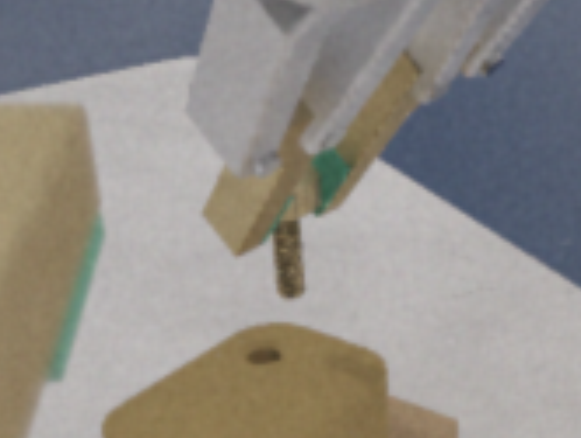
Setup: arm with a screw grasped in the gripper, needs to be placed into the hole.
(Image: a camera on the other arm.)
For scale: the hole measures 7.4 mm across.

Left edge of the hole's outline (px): (245, 353)
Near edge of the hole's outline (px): (264, 360)
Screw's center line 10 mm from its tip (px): (287, 246)
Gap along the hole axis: 11 mm

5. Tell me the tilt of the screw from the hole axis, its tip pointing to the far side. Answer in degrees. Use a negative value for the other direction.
4
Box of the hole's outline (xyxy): [245, 342, 281, 360]

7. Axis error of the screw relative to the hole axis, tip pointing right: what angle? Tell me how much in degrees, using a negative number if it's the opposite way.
0

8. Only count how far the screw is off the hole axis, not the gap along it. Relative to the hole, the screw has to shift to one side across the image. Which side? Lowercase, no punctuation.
left

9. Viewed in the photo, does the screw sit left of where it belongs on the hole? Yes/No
No
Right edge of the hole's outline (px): (281, 350)
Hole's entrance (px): (263, 351)
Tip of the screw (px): (291, 292)
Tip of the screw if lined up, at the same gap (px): (258, 301)
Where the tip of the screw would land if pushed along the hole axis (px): (295, 342)
